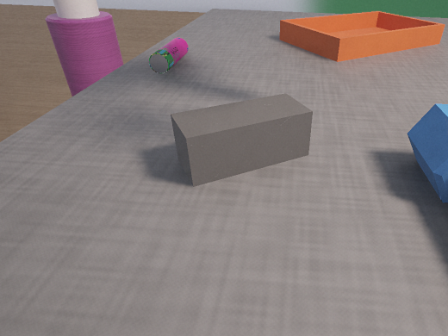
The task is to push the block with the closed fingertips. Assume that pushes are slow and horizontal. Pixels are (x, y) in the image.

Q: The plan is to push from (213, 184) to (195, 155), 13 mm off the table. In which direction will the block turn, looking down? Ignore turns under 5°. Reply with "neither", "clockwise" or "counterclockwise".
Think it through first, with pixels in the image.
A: In the image, it goes mostly up.
The center of mass is at (243, 135). Projected to the push's height, it's at (244, 139).
The push's line passes left of the center of mass.
Pushing up, left of the center of mass, turns it clockwise.
Answer: clockwise
